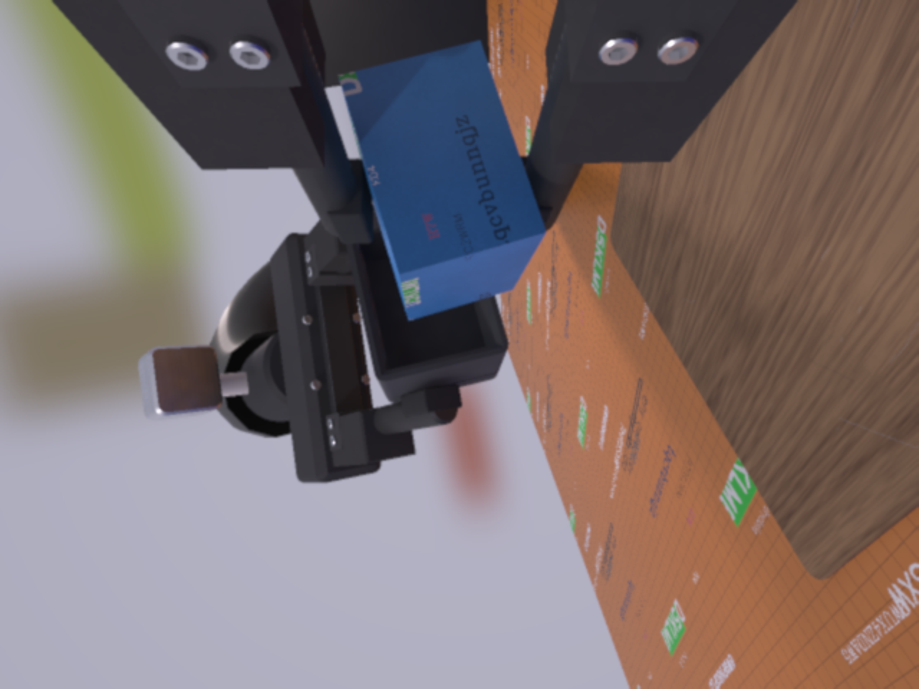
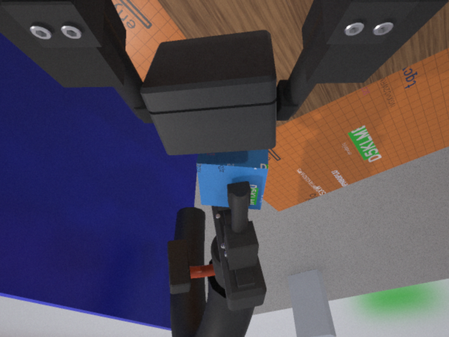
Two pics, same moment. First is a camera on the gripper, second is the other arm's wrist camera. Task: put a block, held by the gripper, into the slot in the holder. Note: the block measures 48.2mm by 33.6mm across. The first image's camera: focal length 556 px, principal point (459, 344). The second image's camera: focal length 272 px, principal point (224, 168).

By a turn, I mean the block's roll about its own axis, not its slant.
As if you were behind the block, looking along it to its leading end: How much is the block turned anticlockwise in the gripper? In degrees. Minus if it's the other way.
16
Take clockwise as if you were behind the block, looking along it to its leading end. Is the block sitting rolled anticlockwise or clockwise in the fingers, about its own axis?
anticlockwise
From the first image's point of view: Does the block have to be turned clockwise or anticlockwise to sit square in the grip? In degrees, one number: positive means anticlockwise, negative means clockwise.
-16
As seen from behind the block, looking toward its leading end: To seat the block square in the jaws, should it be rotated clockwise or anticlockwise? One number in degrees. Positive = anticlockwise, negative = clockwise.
-16
